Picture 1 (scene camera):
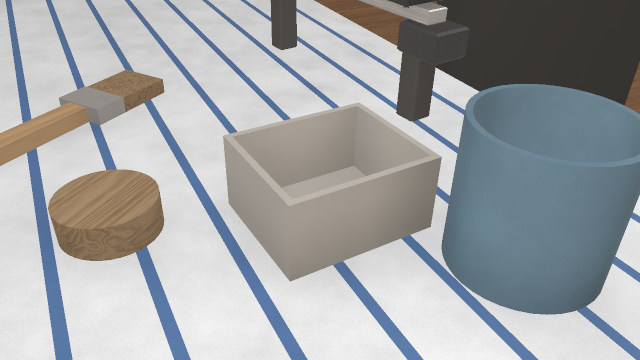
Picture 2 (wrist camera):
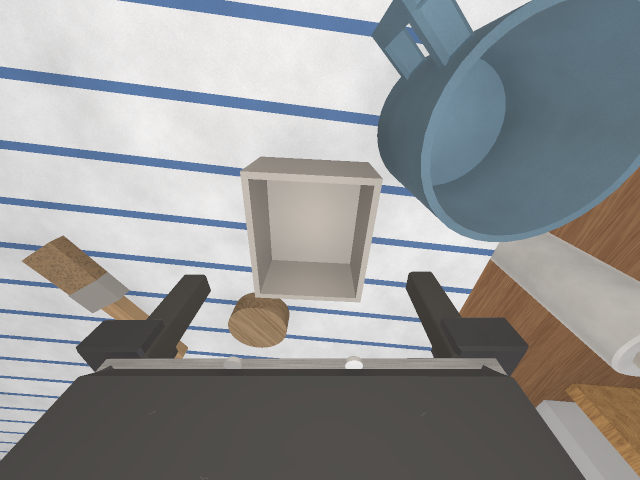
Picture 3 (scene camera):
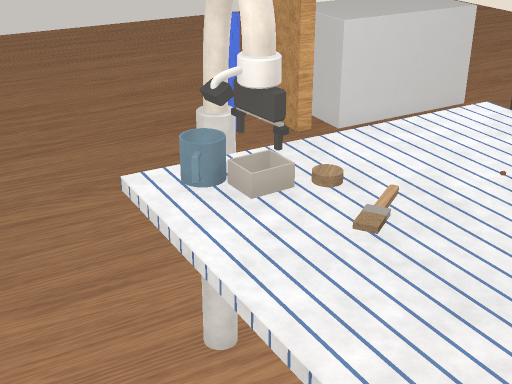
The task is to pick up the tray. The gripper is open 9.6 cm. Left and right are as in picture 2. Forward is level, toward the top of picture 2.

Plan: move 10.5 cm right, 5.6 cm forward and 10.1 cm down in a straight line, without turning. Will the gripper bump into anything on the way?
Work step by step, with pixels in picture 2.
Path of the gripper's tip: [306, 281] to [454, 136]
Height above the table: 8.7 cm to -1.4 cm
After 3.7 cm, a finger hits the mug at [495, 240].
Answer: Yes.
